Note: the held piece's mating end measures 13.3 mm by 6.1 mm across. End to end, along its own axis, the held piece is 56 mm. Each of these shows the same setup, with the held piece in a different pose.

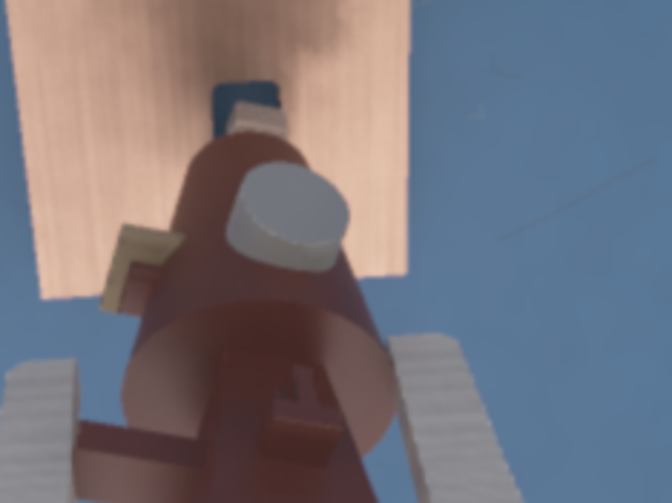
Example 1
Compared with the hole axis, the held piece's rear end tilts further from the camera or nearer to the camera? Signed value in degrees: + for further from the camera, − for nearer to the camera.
6

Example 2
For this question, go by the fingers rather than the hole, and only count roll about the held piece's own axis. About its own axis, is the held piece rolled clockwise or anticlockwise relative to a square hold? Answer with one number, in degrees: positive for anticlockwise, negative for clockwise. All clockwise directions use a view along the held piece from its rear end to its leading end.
-16

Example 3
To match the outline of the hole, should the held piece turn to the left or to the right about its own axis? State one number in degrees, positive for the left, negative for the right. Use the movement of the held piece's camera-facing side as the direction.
16

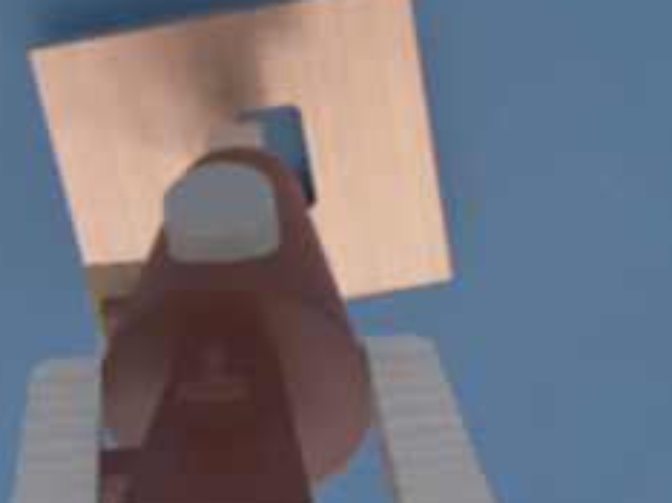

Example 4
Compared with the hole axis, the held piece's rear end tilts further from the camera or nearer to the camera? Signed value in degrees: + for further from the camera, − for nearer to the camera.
3

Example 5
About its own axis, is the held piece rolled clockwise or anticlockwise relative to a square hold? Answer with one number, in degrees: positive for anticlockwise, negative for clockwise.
5

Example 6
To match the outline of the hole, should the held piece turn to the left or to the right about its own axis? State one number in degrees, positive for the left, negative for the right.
3

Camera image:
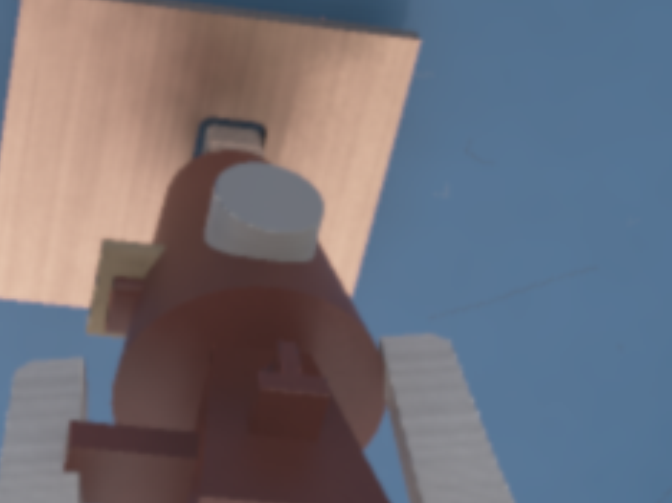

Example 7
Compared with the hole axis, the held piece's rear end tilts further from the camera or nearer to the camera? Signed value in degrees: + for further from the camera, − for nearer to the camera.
0

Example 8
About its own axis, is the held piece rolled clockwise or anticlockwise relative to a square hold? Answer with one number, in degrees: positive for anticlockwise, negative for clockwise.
-13

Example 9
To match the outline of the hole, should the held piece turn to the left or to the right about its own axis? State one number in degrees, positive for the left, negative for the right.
0

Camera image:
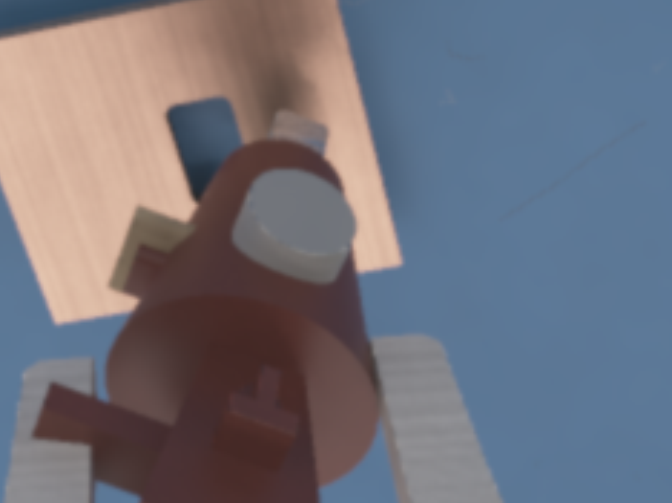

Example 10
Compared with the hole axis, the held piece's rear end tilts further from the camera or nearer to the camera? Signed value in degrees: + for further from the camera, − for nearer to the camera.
3

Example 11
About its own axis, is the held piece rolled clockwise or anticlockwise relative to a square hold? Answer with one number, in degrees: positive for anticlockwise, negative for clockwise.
-19

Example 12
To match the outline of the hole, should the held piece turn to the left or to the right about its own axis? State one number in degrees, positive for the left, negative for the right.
31

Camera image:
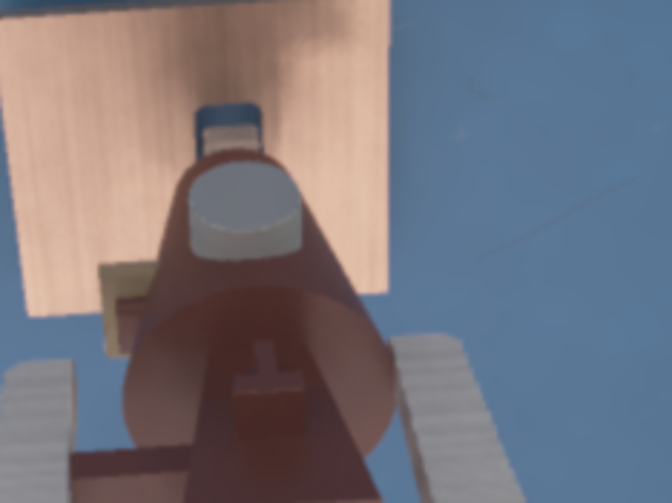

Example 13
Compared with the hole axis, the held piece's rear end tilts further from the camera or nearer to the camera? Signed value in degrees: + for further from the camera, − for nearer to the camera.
0

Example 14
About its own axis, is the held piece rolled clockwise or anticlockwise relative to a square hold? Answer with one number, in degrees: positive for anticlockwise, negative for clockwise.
0

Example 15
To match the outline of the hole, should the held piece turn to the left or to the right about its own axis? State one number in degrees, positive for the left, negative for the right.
0

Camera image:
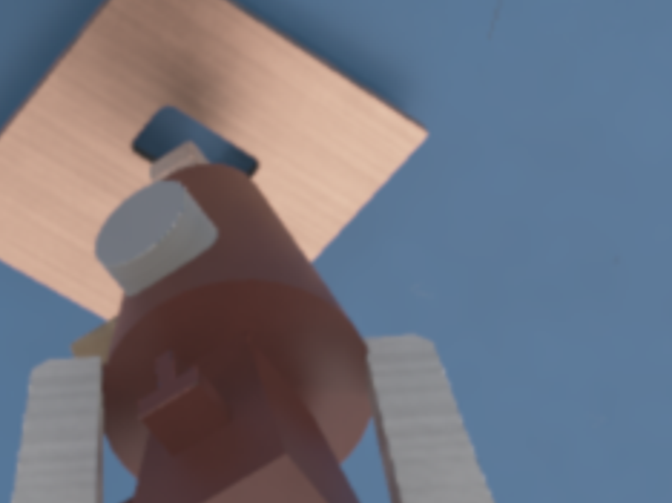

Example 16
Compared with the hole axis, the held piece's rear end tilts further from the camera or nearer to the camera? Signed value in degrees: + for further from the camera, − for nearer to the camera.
-2

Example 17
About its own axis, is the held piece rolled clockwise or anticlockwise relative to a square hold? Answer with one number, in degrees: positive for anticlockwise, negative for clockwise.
30

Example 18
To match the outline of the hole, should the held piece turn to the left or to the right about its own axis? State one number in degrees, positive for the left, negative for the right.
19

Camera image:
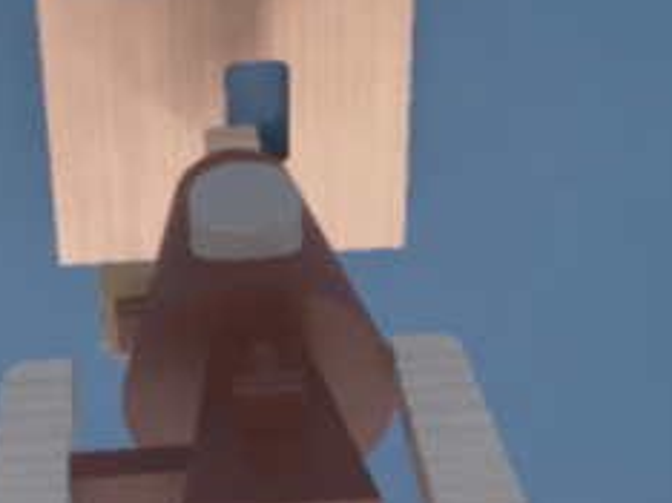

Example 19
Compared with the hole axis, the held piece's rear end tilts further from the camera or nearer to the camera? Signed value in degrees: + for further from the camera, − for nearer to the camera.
0

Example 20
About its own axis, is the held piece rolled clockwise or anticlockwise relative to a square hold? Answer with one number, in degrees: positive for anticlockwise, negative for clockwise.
0

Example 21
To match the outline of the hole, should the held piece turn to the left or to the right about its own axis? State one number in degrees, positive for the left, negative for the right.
-1

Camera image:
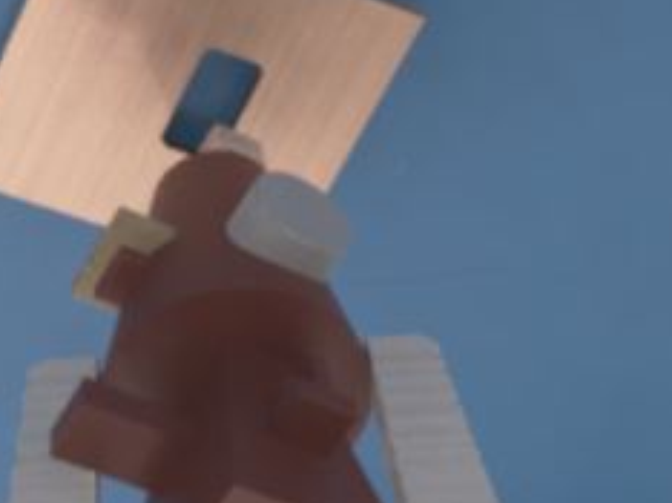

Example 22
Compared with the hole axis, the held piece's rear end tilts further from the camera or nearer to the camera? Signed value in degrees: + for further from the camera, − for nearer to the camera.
0

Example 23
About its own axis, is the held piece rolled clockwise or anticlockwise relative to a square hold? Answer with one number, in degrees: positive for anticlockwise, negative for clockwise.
-31

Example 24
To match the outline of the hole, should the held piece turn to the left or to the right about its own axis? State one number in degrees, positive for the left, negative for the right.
5
